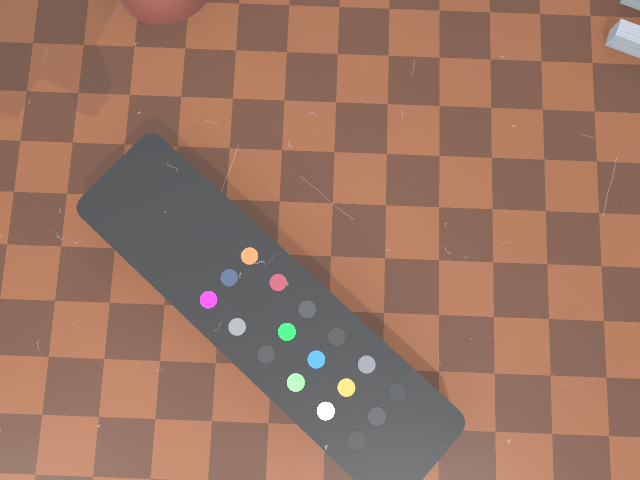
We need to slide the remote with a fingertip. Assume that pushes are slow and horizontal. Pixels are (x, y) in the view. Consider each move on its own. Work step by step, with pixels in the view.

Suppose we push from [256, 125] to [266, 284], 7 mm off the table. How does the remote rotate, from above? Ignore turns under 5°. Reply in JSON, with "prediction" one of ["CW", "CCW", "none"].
Center of mass: [267, 311]
The line of the push goes through the center of mass.
The fingertip meets that side 47° from head-on, so it slides along it, and the force ends up right of the center of mass.
That turns it counterclockwise.
Answer: {"prediction": "CCW"}

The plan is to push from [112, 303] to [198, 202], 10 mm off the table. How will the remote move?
Center of mass: [267, 311]
Looking along the push, its line passes 53 mm left of the center of mass.
Pushing on the left turns it clockwise.
Answer: It slides, and turns clockwise by about 25° (seen from above).

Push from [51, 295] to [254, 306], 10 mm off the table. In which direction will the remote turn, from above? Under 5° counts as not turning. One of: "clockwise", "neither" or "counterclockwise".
Center of mass: [267, 311]
Looking along the push, its line passes 2 mm left of the center of mass.
The fingertip meets that side 51° from head-on, so it slides along it, and the force ends up left of the center of mass.
That turns it clockwise.
Answer: clockwise

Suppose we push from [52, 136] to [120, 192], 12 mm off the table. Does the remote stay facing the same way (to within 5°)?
Center of mass: [267, 311]
The line of the push goes through the center of mass.
That leaves almost no lever to turn it.
Answer: Yes

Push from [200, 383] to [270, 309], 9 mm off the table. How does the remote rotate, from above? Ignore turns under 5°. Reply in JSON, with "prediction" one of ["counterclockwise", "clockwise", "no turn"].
Center of mass: [267, 311]
Looking along the push, its line passes 1 mm right of the center of mass.
That leaves almost no lever to turn it.
Answer: {"prediction": "no turn"}

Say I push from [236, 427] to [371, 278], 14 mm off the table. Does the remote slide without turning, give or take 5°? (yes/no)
Center of mass: [267, 311]
Looking along the push, its line passes 23 mm right of the center of mass.
Pushing on the right turns it counterclockwise.
Answer: no
